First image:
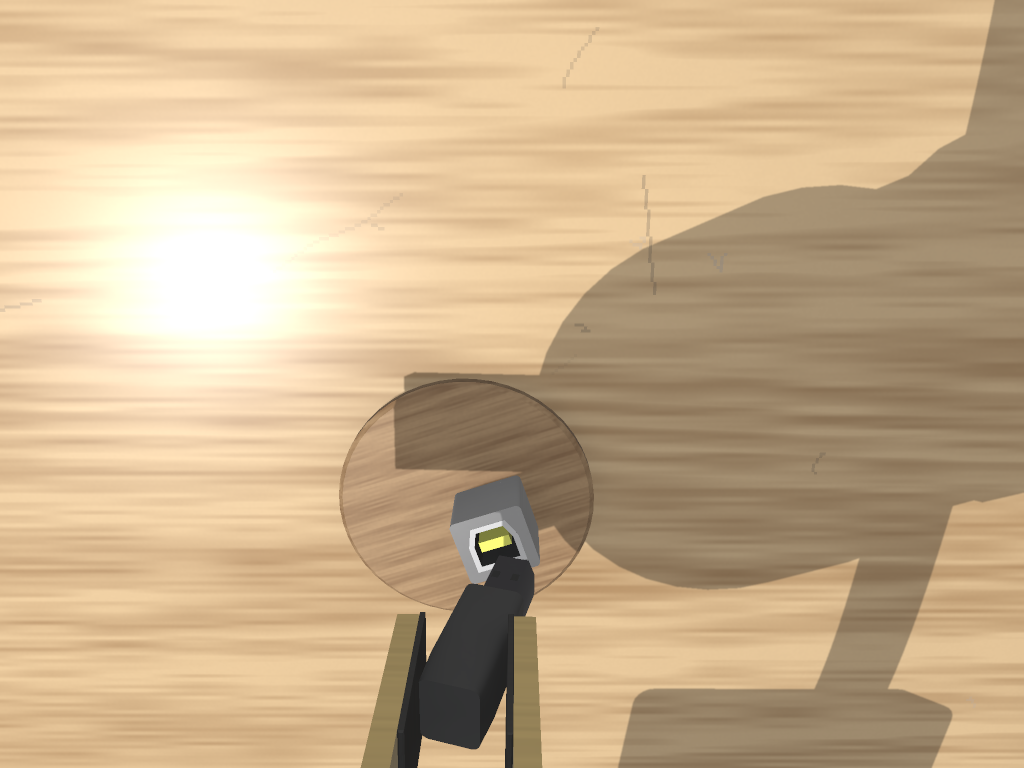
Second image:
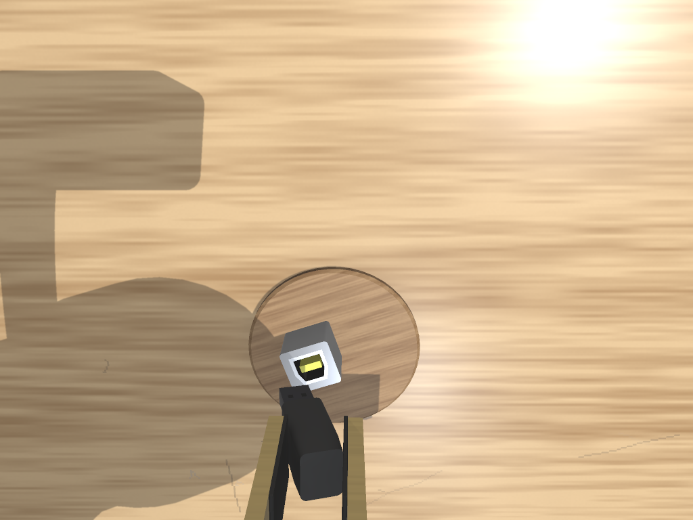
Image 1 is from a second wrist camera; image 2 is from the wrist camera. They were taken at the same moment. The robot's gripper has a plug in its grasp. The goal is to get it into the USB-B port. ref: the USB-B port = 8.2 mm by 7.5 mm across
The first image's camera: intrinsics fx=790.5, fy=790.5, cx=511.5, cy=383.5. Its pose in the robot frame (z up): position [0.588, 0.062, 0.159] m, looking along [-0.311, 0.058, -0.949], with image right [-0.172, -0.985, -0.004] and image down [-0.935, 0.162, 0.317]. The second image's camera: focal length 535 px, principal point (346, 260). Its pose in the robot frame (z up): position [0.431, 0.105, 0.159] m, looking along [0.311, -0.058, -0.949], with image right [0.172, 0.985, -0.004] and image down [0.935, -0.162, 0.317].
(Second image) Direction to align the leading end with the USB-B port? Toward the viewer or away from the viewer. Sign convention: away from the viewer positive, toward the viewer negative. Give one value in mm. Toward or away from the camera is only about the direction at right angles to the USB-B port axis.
-2.3
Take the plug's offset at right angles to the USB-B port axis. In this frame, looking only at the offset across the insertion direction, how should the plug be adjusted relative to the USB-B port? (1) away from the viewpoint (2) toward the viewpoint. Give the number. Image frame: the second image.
2
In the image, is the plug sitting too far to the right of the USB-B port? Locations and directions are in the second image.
No
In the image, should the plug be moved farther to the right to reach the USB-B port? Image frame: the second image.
Yes
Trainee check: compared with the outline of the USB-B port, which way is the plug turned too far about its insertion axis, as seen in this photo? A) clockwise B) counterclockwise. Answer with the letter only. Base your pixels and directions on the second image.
A
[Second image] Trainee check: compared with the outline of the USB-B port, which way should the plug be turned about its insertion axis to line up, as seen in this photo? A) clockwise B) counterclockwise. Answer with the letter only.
B
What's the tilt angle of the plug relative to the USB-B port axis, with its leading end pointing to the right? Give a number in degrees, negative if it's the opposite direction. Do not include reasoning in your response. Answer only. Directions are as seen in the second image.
-15
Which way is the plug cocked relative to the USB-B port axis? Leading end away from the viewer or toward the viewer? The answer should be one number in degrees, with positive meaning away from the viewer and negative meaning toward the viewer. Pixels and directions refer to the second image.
7
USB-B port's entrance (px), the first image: (495, 545)
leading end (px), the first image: (513, 573)
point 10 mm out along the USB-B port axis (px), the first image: (493, 572)
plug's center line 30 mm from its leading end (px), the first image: (460, 690)
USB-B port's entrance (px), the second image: (310, 368)
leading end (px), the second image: (293, 398)
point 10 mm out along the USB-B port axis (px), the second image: (308, 386)
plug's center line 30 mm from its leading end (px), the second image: (317, 461)
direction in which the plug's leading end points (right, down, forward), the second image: [-0.27, -0.23, 0.94]
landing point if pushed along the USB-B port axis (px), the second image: (298, 373)
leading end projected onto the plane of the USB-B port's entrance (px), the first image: (514, 538)
